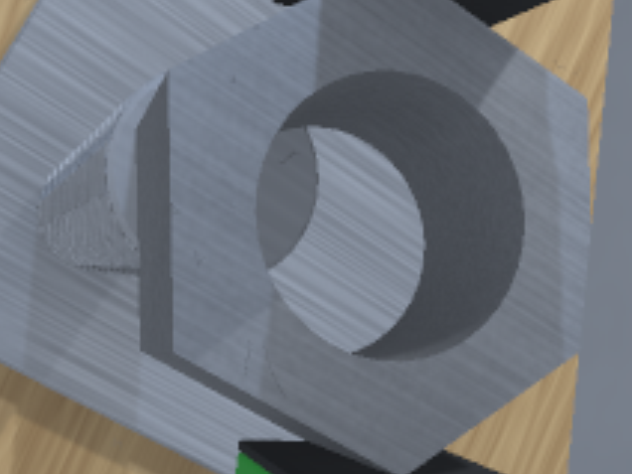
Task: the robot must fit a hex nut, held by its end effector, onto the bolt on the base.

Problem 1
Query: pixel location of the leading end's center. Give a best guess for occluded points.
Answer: (318, 242)
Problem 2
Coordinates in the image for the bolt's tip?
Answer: (218, 175)
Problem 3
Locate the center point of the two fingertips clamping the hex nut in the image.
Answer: (353, 234)
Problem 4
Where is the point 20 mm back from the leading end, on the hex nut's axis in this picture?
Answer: (394, 216)
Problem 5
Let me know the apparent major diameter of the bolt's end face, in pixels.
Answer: 211 px
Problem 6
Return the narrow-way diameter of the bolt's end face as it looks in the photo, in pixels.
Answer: 199 px
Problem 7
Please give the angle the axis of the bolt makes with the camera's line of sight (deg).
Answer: 16°
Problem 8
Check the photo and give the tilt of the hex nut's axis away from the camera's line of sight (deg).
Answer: 20°
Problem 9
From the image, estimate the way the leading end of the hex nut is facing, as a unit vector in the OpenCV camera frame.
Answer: [-0.29, 0.02, 0.96]
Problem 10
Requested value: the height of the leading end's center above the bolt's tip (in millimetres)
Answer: 2.3 mm
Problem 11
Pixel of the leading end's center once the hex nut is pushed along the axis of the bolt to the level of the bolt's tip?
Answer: (310, 242)
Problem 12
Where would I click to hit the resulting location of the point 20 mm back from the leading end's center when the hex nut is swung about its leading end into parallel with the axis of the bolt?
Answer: (404, 239)
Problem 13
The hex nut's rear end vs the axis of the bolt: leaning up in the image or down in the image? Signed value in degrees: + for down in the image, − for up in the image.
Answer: -6
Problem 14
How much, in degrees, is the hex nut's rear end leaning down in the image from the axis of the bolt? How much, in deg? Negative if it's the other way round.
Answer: -6
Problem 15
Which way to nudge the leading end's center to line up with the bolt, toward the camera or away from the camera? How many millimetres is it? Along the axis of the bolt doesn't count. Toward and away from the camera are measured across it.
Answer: toward, 9.2 mm
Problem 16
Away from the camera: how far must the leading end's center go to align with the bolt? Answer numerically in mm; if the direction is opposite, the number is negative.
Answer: -9.2
